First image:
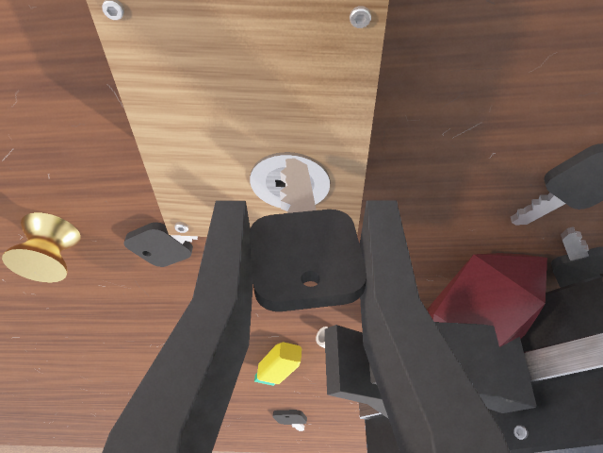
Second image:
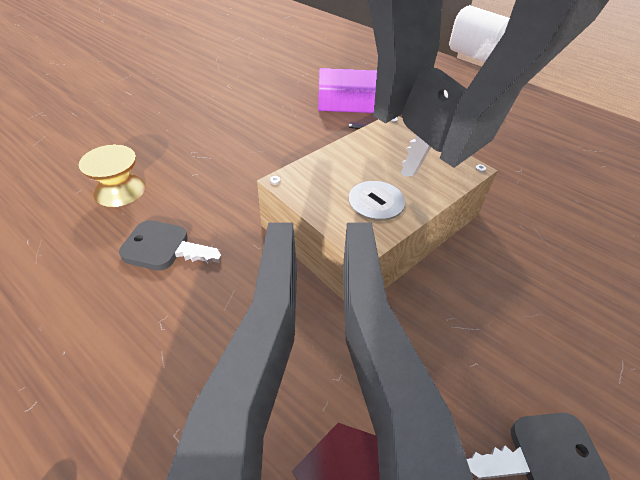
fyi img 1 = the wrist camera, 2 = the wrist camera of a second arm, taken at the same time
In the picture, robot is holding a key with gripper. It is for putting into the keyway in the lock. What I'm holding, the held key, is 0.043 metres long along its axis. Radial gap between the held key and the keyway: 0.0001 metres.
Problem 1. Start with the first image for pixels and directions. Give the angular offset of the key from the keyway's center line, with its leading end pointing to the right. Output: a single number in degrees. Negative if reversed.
-10.4

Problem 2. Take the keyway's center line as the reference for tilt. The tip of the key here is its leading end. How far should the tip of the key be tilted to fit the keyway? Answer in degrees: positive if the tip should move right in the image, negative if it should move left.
+10.4°

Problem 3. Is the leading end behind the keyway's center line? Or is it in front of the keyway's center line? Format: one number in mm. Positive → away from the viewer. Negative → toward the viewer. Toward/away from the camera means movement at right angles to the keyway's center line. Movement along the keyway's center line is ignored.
-14.9

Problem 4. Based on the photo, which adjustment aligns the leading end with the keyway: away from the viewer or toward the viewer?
away

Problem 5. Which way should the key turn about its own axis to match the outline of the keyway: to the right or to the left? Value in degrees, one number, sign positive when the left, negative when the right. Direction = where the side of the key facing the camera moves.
0.0

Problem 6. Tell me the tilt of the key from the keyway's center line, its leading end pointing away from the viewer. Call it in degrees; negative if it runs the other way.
5.2

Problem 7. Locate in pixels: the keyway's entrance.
[289, 183]

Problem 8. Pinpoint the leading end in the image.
[290, 162]

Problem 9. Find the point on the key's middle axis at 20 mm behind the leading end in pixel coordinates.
[299, 219]

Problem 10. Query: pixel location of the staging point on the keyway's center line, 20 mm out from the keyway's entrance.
[284, 240]

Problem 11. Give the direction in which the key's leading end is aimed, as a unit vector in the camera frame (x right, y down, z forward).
[-0.13, -0.74, 0.66]

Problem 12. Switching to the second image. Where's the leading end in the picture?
[404, 173]

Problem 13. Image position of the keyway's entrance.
[376, 198]

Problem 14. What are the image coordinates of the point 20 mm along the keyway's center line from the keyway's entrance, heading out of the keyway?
[384, 158]

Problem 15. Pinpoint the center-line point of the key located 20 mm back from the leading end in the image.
[424, 135]

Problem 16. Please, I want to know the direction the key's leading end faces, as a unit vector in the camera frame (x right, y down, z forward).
[-0.21, 0.59, 0.78]

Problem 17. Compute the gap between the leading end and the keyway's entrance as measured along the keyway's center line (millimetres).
6.0

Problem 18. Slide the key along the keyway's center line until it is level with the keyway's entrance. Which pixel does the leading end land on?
[402, 184]

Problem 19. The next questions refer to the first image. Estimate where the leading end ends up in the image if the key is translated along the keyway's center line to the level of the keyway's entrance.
[291, 146]

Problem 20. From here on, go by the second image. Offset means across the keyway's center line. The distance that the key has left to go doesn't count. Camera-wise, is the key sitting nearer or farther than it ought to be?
farther
